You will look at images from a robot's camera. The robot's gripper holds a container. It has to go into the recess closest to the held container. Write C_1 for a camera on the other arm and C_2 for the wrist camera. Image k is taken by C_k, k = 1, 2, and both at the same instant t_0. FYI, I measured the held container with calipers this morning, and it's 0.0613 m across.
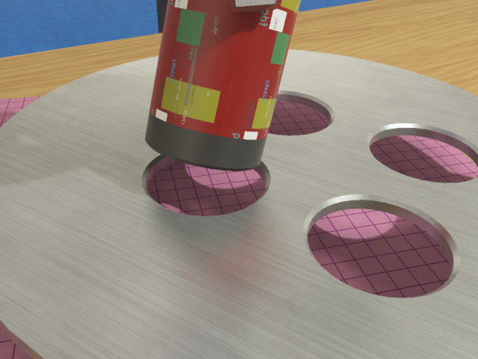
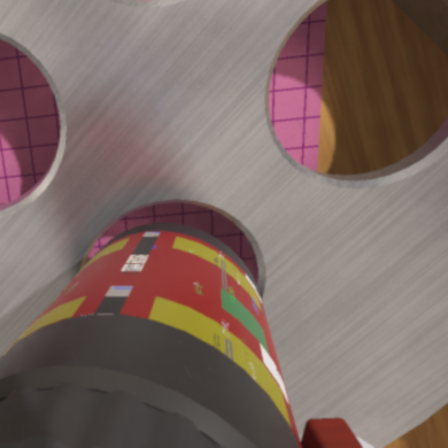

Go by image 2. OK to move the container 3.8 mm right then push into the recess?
No. Swing the container's rear end 10° right and 18° away from the camera, pivoting on its leading end. Then make that move, and slide it straight in.
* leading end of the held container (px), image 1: (202, 152)
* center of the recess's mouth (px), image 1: (206, 175)
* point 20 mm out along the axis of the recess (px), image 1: (206, 143)
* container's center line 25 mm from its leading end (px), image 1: (212, 105)
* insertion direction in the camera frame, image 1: [-0.03, 0.82, 0.57]
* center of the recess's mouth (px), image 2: (171, 285)
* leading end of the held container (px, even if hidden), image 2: (167, 308)
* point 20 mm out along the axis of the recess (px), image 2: (182, 318)
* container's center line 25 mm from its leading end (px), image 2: (160, 337)
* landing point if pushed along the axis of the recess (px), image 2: (161, 288)
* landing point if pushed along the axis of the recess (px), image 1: (203, 172)
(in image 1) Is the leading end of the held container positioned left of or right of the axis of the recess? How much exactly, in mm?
1.9 mm left
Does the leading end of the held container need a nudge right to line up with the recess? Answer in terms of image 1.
yes
